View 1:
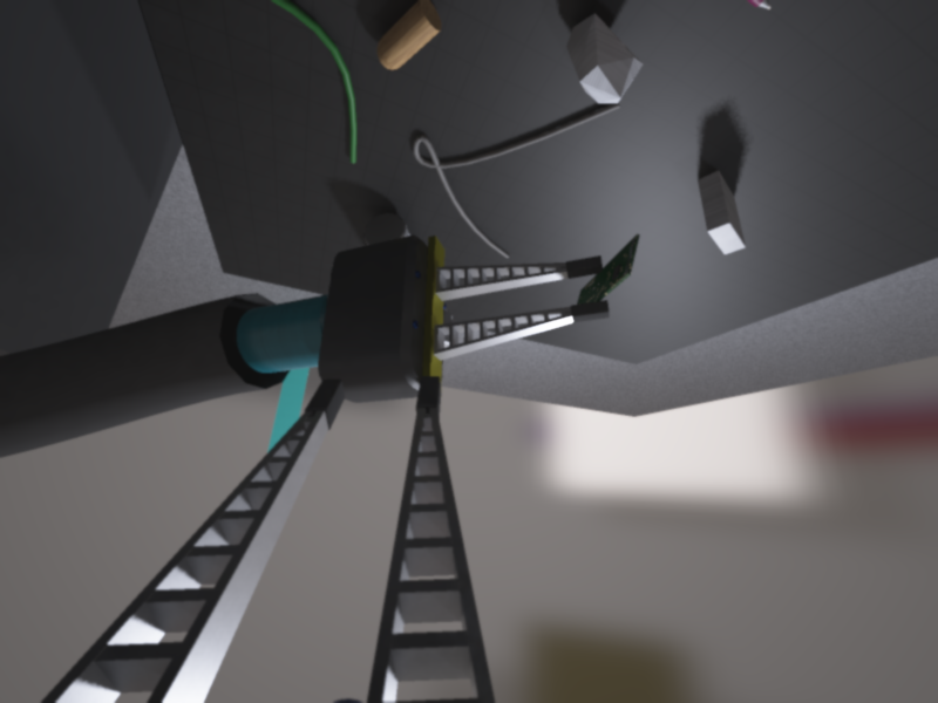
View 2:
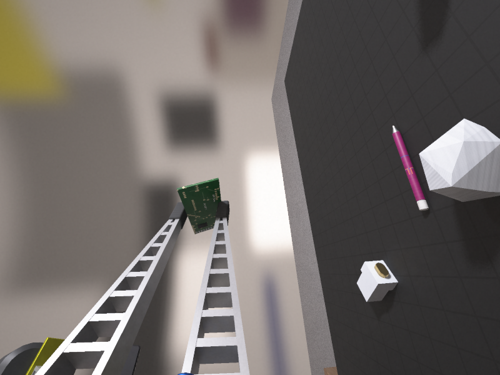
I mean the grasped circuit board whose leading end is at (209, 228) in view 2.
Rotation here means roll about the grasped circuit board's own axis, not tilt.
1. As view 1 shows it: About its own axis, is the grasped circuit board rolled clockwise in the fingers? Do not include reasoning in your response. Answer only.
yes

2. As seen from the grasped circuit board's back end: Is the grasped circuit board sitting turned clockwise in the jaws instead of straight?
no

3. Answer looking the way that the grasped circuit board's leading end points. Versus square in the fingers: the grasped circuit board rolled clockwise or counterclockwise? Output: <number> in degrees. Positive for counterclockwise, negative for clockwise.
19
